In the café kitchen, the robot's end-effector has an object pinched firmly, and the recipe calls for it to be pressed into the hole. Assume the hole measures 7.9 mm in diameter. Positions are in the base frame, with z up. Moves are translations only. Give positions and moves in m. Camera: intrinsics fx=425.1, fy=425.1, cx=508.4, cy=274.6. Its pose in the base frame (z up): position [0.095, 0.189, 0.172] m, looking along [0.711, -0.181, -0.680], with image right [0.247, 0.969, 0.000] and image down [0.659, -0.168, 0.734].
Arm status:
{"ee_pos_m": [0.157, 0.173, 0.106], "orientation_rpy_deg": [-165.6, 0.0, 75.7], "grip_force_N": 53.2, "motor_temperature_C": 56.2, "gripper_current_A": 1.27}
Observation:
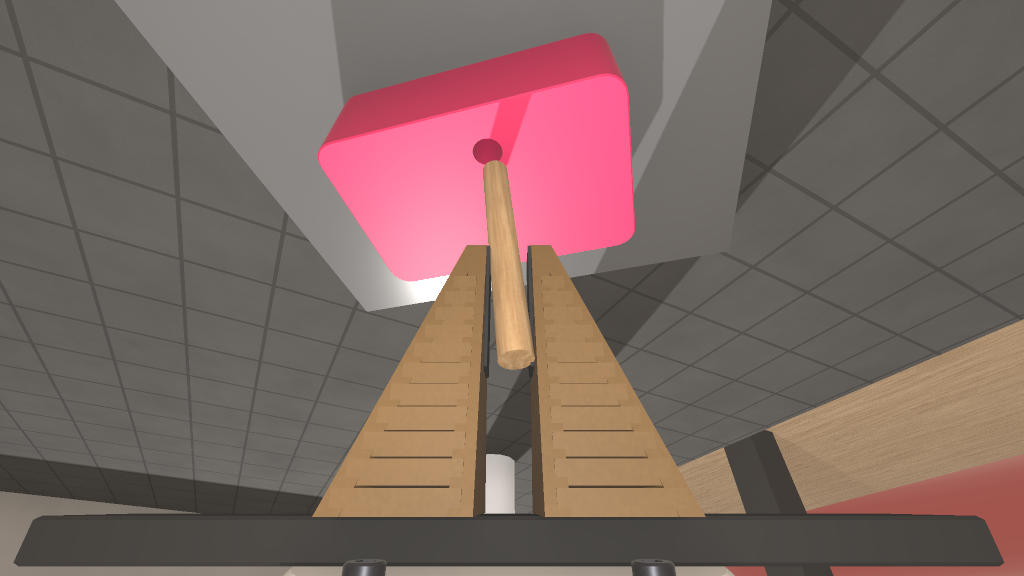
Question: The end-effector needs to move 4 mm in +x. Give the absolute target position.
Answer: [0.161, 0.173, 0.106]

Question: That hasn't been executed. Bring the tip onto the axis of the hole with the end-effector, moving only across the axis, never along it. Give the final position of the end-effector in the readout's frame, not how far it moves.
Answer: [0.152, 0.172, 0.106]

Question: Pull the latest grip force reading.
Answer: 53.2 N
